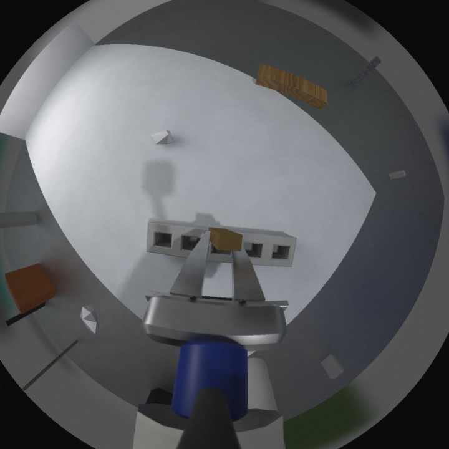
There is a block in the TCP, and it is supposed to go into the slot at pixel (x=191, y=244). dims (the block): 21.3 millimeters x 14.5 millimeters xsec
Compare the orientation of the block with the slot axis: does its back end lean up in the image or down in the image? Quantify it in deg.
1° up
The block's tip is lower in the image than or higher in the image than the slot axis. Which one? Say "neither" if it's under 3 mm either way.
higher
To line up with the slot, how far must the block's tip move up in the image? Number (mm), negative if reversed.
-15.8
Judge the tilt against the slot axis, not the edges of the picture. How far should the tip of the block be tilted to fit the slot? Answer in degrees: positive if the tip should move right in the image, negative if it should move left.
+12°
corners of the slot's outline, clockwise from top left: (182, 236), (201, 238), (200, 252), (181, 249)
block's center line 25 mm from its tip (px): (220, 236)
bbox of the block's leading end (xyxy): [208, 227, 224, 239]
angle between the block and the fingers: 33°
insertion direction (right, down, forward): [0.04, -0.06, 1.00]
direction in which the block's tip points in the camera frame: [-0.17, -0.05, 0.98]
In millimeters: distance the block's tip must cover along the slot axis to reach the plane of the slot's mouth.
Can't tell exactly from this far: about 0 to 22 mm. A closer look would help.
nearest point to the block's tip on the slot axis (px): (190, 245)
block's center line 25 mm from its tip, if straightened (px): (215, 236)
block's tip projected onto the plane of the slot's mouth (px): (216, 232)
